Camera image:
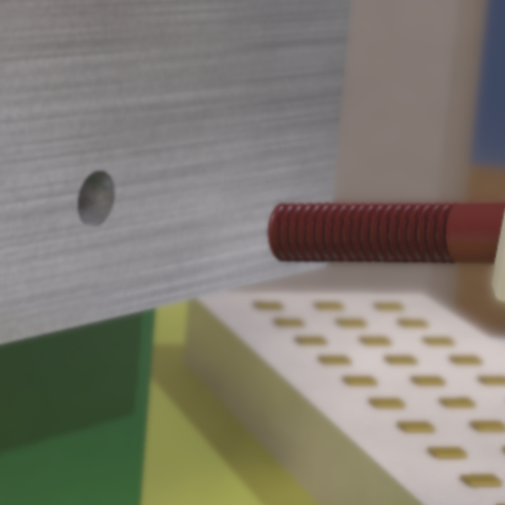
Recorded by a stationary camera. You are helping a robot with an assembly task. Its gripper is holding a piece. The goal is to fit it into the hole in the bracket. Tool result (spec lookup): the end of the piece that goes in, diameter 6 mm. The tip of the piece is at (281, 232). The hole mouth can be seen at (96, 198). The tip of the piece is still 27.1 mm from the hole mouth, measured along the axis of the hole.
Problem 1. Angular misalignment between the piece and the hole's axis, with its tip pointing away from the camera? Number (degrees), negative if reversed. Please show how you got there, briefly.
If it were straight, the piece would be seen about 57° from end-on
It's seen about 61° from end-on
Its rear end leans 61 - 57 = 4° further from the camera, so its tip points nearer to the camera
So: -4

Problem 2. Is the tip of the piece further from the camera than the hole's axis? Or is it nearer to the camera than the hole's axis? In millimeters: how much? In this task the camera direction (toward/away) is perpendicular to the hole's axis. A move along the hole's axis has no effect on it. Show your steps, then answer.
Tip at (281, 232), hole at (96, 198)
Gap along the axis ≈ 27.1 mm
Pushed straight in, it lands at (70, 184)
Its miss has a component of 28.6 px nearer to the camera
Scale that way ≈ 5.92 px/mm
Offset = 28.6 / 5.92 = 4.8 mm
So: Nearer, 4.8 mm

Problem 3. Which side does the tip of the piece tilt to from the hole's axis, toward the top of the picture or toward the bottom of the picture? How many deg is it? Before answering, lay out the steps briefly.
Tip at (281, 232)
20 mm back along its center line: (471, 233)
If it were straight, that would be at (460, 273)
The difference has a component of 41.7 px toward the top of the picture
At about 10.95 px/mm, that's 41.7 / 10.95 = 3.8 mm
Its rear end leans asin(3.8 / 20) = 11° that way, so its tip points toward the bottom of the picture
So: Down, 11°
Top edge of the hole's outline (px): (102, 170)
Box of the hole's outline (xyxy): [77, 170, 115, 227]
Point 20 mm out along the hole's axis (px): (247, 233)
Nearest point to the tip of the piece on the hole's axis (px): (305, 247)
